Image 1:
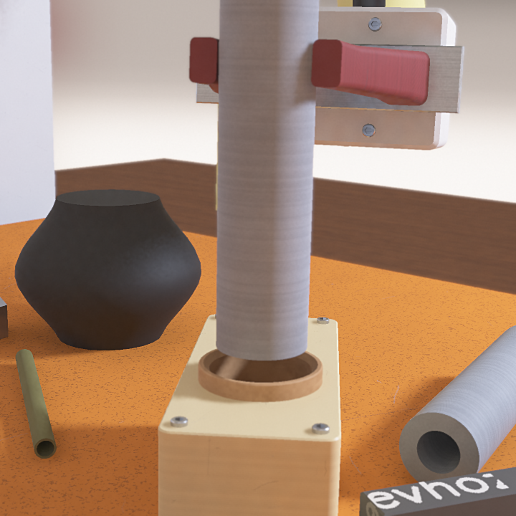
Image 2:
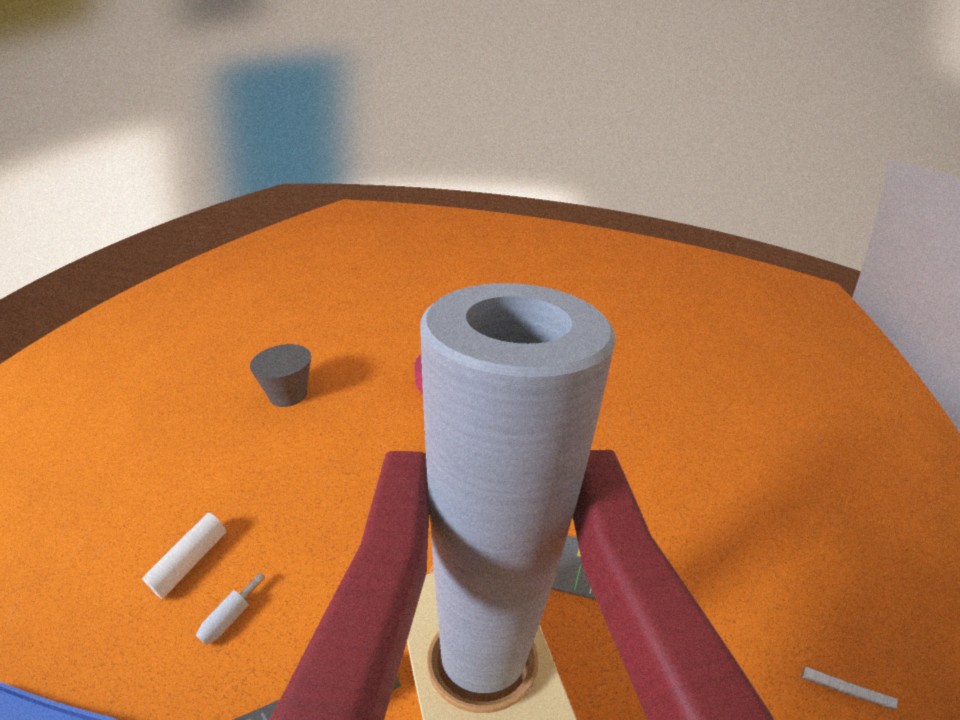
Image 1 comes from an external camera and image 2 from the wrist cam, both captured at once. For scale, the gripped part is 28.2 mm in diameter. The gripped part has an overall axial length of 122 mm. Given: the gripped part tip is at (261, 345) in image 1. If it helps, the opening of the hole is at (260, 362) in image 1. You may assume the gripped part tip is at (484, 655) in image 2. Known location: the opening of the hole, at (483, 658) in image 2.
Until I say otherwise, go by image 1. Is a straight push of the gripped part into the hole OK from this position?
Yes. It's lined up and straight, so push it straight in.
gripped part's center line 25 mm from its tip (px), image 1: (263, 266)
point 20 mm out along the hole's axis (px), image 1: (262, 300)
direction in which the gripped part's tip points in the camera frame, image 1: [-0.02, 0.97, 0.22]
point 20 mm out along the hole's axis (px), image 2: (485, 637)
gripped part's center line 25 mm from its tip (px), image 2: (487, 625)
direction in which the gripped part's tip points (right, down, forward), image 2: [-0.04, 0.85, 0.52]
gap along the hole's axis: 5.3 mm
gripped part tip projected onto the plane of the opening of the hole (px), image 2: (483, 660)
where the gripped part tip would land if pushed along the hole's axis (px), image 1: (261, 361)
